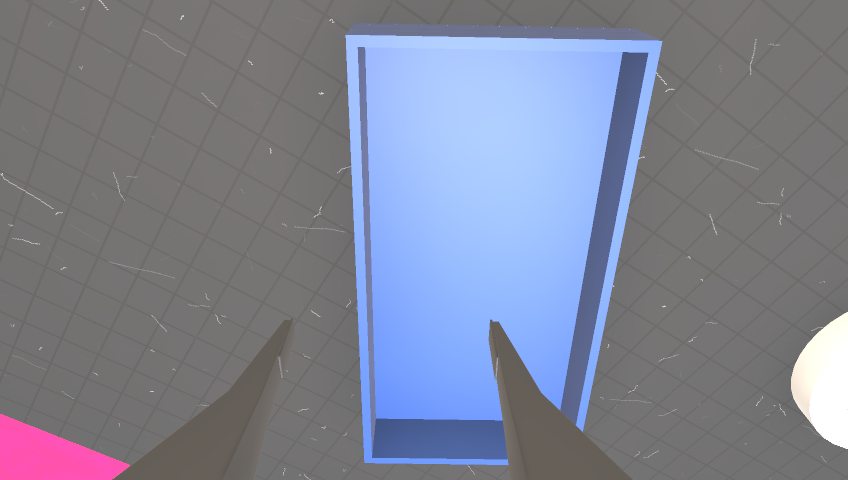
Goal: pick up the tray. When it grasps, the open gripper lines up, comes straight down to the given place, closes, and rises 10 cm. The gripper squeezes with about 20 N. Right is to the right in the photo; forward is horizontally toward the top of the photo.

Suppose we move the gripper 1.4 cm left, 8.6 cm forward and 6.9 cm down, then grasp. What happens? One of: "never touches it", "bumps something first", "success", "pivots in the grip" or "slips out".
bumps something first

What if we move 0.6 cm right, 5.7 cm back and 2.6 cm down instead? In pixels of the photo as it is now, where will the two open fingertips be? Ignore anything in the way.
[335, 402] and [489, 403]

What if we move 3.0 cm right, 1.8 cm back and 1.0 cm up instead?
[386, 390] and [581, 391]
